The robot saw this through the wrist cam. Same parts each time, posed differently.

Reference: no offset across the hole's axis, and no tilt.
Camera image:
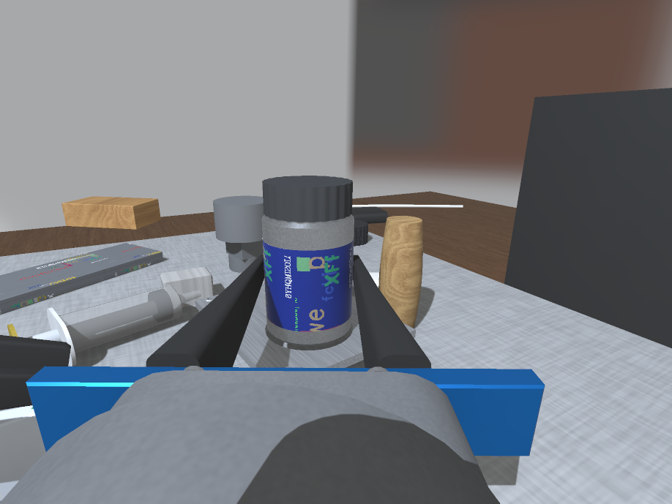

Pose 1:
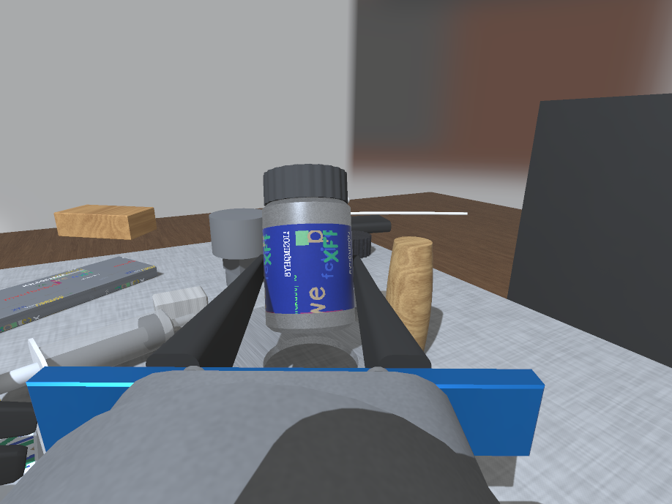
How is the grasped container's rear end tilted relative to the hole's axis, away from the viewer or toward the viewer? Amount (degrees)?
21 degrees away

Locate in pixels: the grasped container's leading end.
(310, 326)

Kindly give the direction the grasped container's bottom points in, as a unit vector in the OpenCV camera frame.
[0.04, 1.00, -0.03]

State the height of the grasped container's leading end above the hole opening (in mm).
10.9

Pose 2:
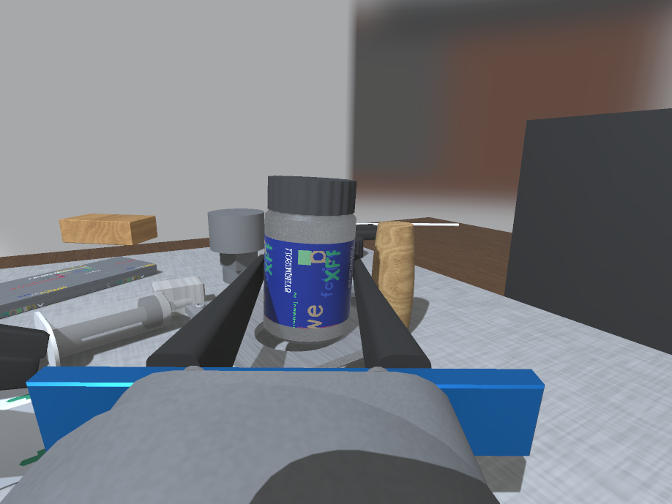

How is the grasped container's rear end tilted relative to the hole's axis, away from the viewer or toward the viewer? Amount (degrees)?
1 degree away

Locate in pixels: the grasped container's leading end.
(306, 327)

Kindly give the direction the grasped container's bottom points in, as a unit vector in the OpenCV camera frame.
[-0.05, 0.97, 0.23]

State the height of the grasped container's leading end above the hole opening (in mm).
1.0

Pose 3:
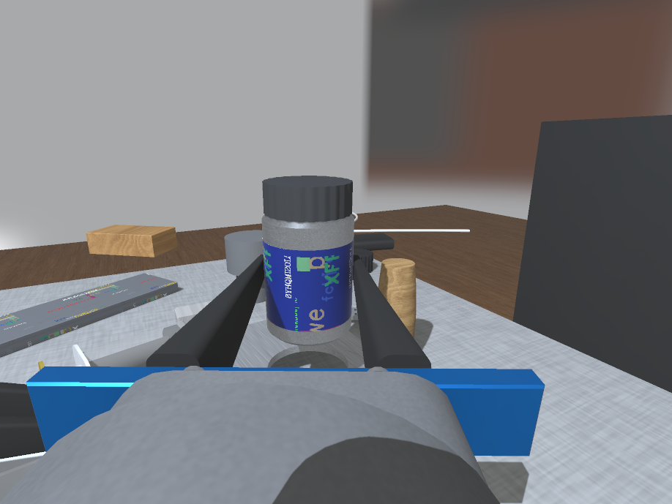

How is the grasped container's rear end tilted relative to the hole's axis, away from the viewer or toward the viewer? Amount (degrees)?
2 degrees toward

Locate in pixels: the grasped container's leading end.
(309, 326)

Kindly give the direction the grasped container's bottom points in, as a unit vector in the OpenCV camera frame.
[-0.01, 0.95, 0.32]

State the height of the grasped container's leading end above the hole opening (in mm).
23.2
